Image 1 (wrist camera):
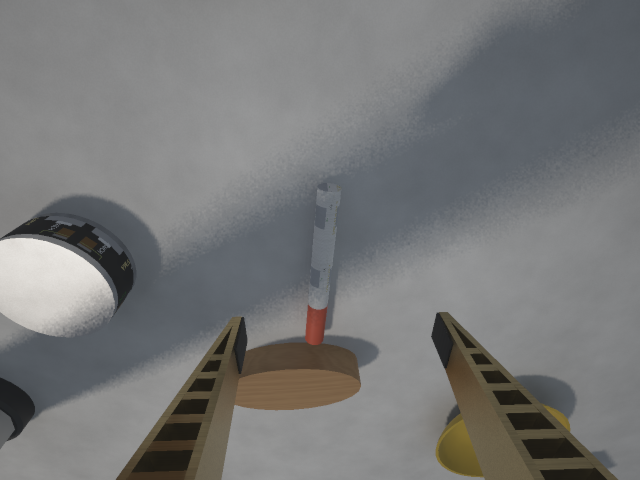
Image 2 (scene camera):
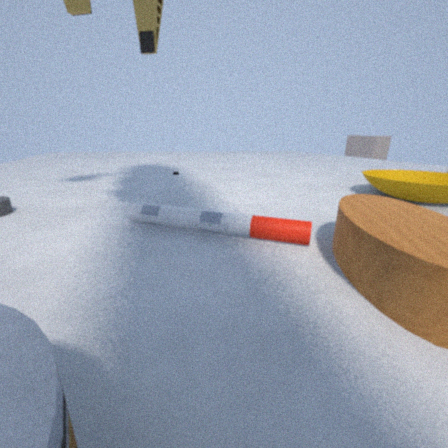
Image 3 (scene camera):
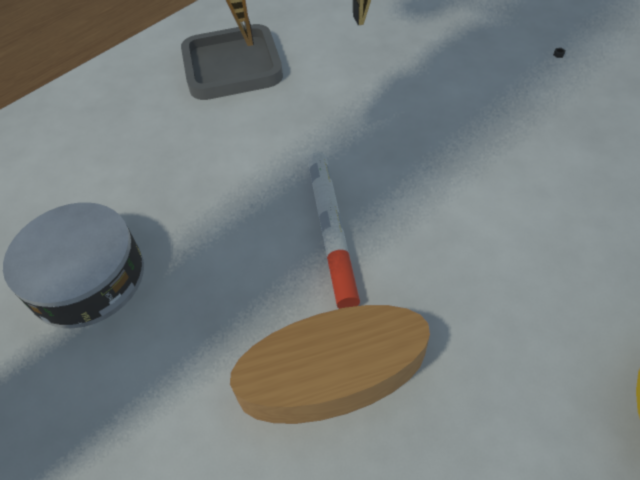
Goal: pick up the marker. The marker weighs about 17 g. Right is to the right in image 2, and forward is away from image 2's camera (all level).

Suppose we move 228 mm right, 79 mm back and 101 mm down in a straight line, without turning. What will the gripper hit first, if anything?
Nothing
